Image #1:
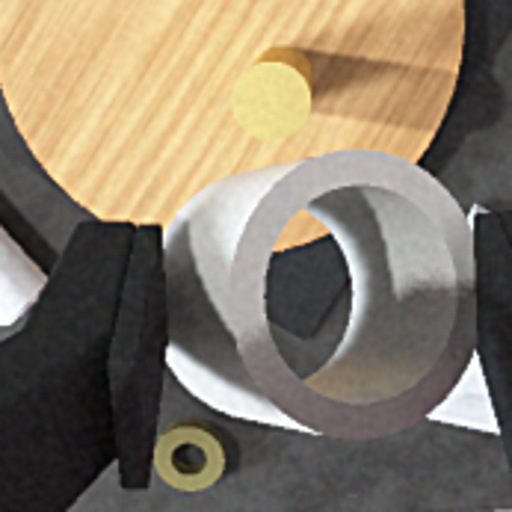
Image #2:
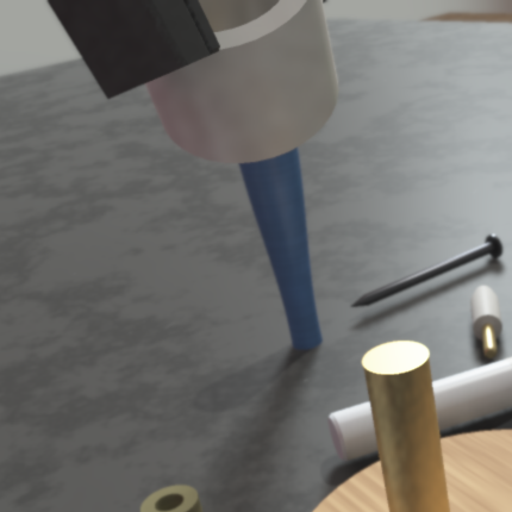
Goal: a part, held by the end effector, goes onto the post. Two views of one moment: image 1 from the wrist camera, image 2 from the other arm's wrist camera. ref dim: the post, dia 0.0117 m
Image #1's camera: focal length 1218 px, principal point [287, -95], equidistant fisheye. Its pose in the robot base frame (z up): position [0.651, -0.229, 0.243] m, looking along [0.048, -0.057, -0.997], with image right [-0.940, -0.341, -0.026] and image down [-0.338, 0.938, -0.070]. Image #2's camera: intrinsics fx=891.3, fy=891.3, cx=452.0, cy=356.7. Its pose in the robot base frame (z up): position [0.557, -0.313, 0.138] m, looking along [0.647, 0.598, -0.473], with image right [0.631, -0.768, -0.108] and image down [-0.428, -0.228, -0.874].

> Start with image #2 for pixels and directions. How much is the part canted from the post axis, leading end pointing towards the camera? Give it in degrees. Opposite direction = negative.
-31
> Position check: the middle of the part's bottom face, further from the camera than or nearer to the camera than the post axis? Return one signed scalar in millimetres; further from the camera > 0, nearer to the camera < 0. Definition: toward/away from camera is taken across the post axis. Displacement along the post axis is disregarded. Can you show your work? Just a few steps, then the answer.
Leading end at [249, 97], post at [395, 357]
Gap along the axis ≈ 46.2 mm
Pushed straight on, it lands at [304, 354]
Its miss has a component of 18.9 px further from the camera
Scale that way ≈ 2.55 px/mm
Offset = 18.9 / 2.55 = 7.4 mm
=> +7.4
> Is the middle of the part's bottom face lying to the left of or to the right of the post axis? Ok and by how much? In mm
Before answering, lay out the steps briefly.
Leading end at [249, 97], post at [395, 357]
Gap along the axis ≈ 46.2 mm
Pushed straight on, it lands at [304, 354]
Its miss has a component of 88.8 px to the left
Scale that way ≈ 5.62 px/mm
Offset = 88.8 / 5.62 = 15.8 mm
=> Left, 15.8 mm
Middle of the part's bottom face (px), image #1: [269, 294]
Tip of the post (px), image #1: [271, 101]
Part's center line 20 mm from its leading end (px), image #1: [359, 294]
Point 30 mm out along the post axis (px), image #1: [261, 123]
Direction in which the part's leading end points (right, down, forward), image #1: [-0.44, 0.28, 0.85]
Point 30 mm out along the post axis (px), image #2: [369, 193]
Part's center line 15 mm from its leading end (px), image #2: [225, 17]
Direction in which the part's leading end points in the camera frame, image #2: [0.04, 0.51, 0.86]
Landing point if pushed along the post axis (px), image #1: [281, 217]
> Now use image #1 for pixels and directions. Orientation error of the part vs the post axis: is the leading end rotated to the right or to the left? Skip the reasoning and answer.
Left
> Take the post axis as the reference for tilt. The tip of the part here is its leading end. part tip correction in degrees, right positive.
28
